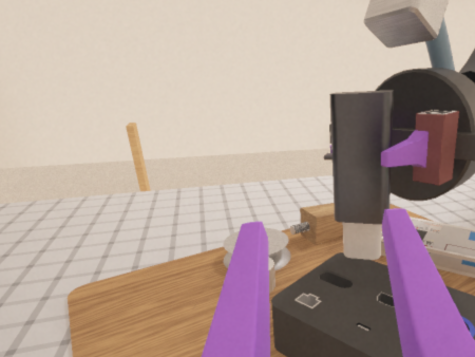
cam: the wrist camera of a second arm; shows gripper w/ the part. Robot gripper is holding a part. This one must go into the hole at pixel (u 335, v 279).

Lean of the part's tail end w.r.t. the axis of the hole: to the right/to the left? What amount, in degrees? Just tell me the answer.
Left, 4°

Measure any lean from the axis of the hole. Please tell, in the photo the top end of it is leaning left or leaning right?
left

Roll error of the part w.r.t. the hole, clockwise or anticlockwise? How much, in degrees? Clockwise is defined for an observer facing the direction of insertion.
Anticlockwise, 21°

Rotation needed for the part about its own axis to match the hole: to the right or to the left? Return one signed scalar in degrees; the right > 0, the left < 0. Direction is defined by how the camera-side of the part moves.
-21

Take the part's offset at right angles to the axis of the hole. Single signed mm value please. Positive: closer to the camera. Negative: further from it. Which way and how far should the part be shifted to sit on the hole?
-4.7

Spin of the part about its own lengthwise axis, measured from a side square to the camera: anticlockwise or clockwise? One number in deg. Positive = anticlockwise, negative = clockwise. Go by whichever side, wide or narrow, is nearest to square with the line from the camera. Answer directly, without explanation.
-9

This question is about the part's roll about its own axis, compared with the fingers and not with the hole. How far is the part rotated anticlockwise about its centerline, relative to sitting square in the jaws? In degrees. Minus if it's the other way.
+29

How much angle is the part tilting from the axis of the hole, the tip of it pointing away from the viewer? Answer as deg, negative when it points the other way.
-1

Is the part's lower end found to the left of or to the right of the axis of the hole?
Right

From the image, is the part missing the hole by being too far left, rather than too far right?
No

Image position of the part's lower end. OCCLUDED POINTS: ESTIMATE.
(362, 255)

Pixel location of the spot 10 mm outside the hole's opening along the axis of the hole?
(336, 266)

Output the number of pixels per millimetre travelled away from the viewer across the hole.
0.8

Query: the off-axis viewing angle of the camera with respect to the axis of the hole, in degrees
57°

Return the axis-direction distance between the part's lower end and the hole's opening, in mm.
21.9 mm

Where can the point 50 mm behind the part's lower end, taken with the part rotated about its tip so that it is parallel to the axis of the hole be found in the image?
(367, 178)

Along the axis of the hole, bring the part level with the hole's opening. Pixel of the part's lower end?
(360, 284)
